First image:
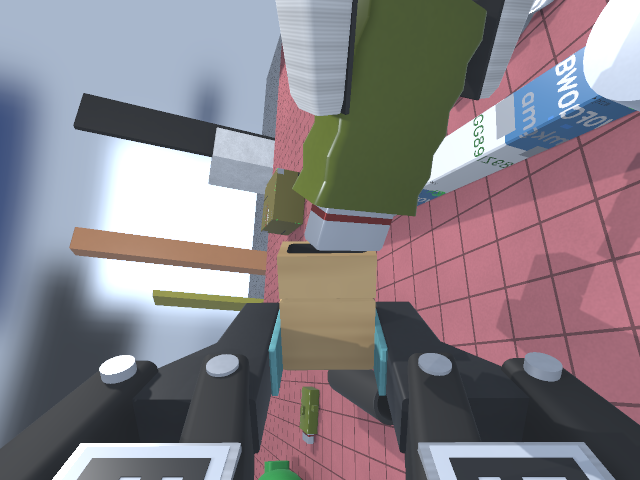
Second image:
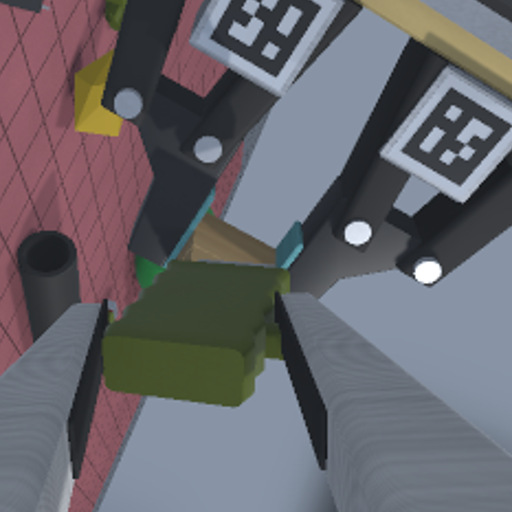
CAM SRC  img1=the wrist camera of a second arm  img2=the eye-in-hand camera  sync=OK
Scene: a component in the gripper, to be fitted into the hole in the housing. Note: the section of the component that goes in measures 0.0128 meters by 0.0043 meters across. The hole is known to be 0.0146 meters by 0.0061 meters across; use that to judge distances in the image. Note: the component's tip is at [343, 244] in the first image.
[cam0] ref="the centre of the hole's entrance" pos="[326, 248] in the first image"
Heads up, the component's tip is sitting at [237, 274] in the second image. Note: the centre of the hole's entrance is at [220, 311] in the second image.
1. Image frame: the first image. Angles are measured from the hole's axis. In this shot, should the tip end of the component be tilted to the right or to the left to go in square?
It should be tilted to the right.
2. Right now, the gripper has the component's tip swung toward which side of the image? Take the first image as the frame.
Left
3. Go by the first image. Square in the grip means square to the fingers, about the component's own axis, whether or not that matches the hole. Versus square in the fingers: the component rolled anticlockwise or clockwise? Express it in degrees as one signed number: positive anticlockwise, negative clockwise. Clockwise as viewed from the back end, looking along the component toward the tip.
-1.8
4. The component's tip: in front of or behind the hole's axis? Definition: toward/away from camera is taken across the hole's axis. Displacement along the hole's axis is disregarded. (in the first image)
In front
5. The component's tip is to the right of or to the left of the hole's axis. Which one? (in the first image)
Right
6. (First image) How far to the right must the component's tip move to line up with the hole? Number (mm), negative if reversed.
-3
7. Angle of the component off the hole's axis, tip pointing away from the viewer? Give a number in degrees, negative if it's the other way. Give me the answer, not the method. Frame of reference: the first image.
3.2
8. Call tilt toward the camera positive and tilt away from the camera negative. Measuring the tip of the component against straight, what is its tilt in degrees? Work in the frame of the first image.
-3.2°
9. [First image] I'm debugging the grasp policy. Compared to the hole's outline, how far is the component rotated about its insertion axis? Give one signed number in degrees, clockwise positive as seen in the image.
-32.2°
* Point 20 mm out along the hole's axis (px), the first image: [325, 136]
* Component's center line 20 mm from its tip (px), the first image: [384, 114]
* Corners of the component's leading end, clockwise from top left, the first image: [304, 238], [365, 240], [380, 251], [317, 250]
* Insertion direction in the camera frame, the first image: [0.02, 0.96, 0.29]
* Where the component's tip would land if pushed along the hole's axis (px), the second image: [237, 262]
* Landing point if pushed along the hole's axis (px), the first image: [343, 266]
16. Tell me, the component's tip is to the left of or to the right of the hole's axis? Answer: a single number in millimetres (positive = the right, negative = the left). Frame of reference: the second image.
2
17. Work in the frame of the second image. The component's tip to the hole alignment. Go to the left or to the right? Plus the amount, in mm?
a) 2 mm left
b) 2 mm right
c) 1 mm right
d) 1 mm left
a
